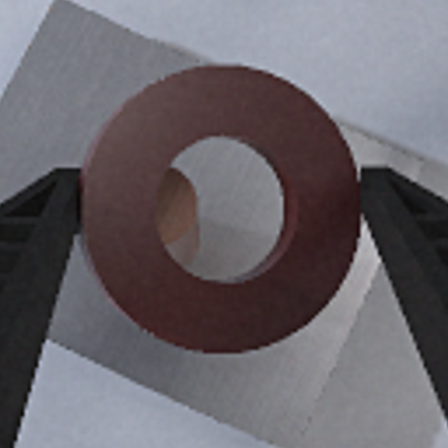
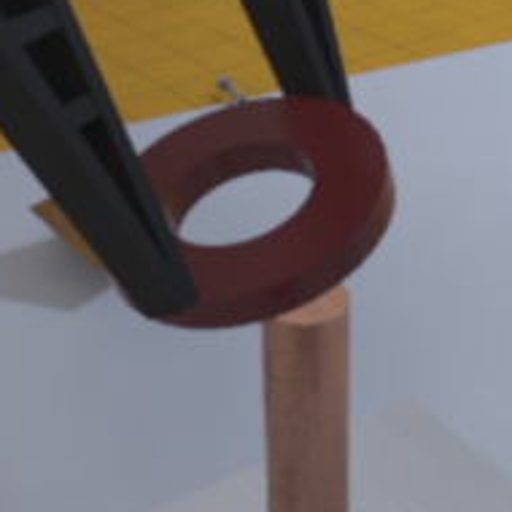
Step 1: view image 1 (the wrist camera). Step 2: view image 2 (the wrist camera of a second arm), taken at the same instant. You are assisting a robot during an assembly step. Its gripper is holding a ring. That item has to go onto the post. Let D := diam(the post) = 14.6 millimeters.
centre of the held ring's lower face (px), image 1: x=216, y=209
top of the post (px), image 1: x=155, y=204
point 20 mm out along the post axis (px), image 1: x=150, y=187
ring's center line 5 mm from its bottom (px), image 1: x=226, y=209
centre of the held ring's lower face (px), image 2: x=250, y=221
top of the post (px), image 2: x=305, y=299
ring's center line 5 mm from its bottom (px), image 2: x=240, y=195
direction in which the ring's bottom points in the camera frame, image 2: [0.23, 0.67, 0.70]
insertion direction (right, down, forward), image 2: [-0.02, 0.82, 0.57]
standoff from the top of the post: 18.3 mm
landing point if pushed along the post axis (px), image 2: x=255, y=324
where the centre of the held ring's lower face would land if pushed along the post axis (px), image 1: x=214, y=223
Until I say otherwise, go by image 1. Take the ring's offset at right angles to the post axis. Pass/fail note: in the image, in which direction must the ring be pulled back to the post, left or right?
Left
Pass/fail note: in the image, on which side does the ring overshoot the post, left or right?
Right
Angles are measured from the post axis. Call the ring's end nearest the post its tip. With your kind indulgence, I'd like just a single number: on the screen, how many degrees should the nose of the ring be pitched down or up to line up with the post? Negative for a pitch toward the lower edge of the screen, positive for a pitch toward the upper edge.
-8°
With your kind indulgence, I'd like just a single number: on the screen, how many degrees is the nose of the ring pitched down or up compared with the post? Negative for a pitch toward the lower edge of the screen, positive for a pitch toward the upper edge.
+8°
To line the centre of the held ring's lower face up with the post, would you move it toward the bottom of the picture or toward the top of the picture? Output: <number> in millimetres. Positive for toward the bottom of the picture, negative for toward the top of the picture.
-3.1
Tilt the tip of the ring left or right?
Right
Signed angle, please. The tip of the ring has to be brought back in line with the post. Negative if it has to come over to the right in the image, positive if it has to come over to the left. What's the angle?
-17°
